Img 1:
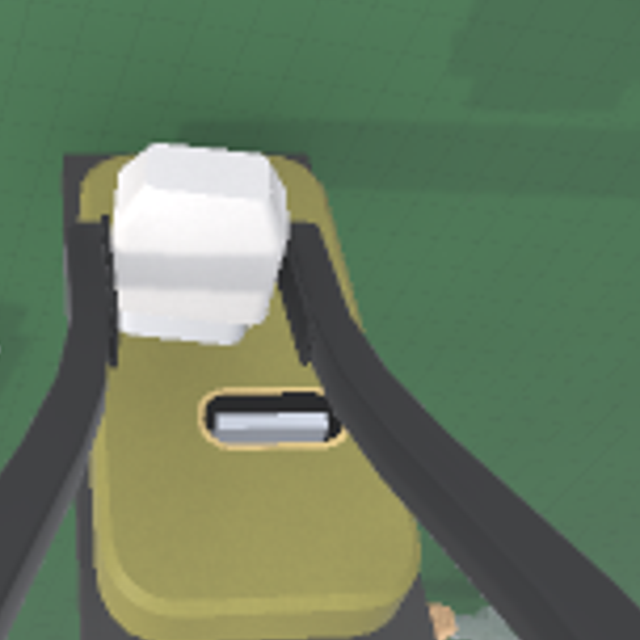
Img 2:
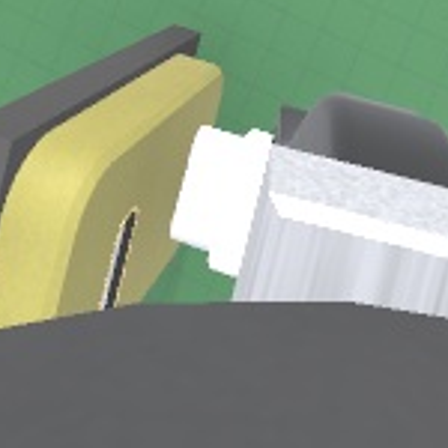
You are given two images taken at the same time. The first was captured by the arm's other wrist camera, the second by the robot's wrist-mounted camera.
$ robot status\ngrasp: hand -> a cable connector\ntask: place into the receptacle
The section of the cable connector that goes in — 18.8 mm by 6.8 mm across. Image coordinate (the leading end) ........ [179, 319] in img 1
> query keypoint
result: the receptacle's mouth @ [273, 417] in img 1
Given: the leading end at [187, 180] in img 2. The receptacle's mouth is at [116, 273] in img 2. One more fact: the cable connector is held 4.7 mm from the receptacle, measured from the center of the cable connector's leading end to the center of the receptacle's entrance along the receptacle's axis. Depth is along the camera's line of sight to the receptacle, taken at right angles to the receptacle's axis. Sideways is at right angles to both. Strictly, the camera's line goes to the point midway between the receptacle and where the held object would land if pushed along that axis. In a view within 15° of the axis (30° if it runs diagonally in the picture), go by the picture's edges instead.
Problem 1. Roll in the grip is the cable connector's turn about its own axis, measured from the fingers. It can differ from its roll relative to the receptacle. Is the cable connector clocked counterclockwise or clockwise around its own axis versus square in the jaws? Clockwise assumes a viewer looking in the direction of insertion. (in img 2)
clockwise
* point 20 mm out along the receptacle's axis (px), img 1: [301, 332]
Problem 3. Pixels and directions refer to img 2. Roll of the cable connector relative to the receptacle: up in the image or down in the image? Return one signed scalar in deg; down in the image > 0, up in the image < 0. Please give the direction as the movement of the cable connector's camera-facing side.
-8
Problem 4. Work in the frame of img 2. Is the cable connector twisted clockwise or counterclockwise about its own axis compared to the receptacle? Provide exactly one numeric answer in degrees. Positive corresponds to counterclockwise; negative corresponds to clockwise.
-8
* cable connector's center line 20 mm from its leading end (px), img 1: [197, 228]
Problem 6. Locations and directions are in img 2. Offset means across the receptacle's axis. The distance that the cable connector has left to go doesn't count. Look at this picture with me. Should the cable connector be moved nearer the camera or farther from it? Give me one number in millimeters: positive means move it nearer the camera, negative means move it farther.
+5.7 mm
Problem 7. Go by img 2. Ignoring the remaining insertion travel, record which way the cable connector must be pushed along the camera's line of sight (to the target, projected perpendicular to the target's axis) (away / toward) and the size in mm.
Toward, 5.7 mm
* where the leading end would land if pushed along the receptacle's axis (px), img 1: [175, 339]
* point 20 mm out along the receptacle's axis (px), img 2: [238, 319]
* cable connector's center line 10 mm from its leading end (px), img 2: [243, 199]
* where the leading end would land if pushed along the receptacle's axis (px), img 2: [161, 171]
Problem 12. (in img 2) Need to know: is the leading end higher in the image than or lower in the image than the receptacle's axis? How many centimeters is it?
1.63 cm higher
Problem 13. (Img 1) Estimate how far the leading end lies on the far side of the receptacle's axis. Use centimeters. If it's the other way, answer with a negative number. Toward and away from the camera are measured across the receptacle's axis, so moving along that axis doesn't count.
0.74
